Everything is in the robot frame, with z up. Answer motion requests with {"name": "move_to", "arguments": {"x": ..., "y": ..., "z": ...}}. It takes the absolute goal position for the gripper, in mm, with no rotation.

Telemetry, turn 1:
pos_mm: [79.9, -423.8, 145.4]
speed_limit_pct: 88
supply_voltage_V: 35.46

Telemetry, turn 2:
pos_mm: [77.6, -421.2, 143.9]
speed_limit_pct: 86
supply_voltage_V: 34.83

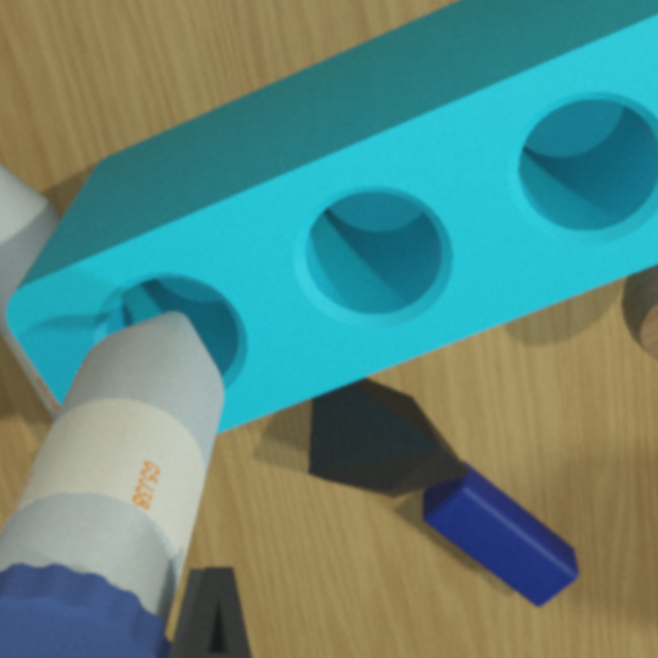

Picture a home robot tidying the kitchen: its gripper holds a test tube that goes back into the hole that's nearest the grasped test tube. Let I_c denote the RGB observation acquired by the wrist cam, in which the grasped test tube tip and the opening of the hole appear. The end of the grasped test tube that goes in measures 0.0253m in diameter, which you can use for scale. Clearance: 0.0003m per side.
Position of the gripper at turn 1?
[79.9, -423.8, 145.4]

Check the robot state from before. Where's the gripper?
[77.6, -421.2, 143.9]

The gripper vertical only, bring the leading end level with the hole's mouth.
{"name": "move_to", "arguments": {"x": 77.6, "y": -421.2, "z": 141.5}}

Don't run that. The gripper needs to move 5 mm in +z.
{"name": "move_to", "arguments": {"x": 77.6, "y": -421.2, "z": 148.9}}

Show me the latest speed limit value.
86%
